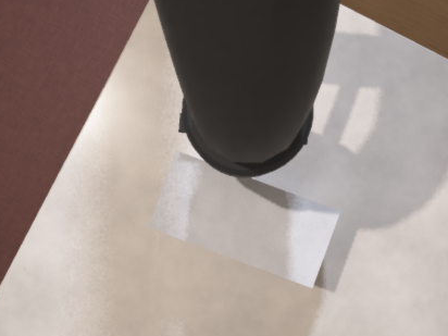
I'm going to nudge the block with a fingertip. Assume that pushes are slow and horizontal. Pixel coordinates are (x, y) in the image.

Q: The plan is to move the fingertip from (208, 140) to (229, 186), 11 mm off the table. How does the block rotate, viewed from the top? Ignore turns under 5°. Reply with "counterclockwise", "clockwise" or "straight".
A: counterclockwise
